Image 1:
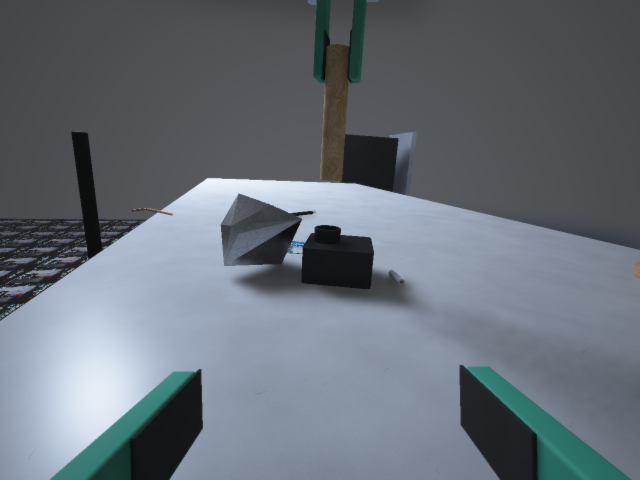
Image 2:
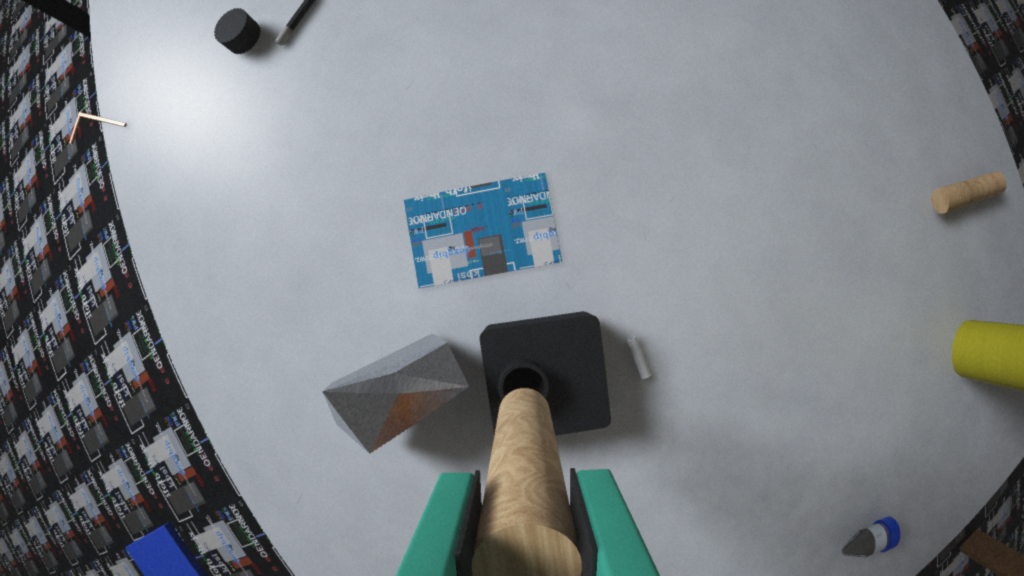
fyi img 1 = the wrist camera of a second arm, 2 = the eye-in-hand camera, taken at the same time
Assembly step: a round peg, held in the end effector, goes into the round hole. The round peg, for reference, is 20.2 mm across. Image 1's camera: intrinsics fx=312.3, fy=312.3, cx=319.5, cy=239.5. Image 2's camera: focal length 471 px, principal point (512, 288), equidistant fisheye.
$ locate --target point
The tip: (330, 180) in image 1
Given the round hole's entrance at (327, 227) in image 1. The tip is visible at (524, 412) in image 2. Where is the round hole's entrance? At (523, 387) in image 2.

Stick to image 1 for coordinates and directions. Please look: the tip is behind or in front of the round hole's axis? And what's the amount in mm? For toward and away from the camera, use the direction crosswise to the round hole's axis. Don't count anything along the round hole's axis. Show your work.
Image 1: tip at (330, 180), round hole at (327, 227)
Image 2: tip at (524, 412), round hole at (523, 387)
Let g be the gap along the axis, d the offset away from image 1's camera, and s the offset to the right in image 1
s ≈ 0.1 mm
In image 1 it looks 43.9 mm out along the axis: 0.98 g + 0.21 d = 43.9
In image 2 it looks 10.0 mm out along the axis: 0.22 g - 0.96 d - 0.19 s = 10.0
Solving: g = 44.8 mm, d = -0.2 mm
Answer: 0.2 mm in front
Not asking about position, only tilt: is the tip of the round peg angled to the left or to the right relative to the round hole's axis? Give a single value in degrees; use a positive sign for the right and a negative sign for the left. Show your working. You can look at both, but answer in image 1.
Tip at (330, 180)
50 mm back along its center line: (334, 122)
If it were straight, that would be at (334, 122)
The difference has a component of 0.0 px to the left
At about 1.14 px/mm, that's 0.0 / 1.14 = 0.0 mm
Its tail end leans asin(0.0 / 50) = 0° that way
Answer: 0
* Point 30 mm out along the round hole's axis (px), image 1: (329, 196)
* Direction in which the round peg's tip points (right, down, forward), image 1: [-0.05, 0.97, 0.25]
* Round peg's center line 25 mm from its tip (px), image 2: (524, 432)
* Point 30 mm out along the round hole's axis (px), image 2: (523, 403)
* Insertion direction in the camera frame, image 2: [0.02, -0.01, 1.00]
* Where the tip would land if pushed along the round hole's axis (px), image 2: (523, 387)
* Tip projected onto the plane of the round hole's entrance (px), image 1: (328, 227)
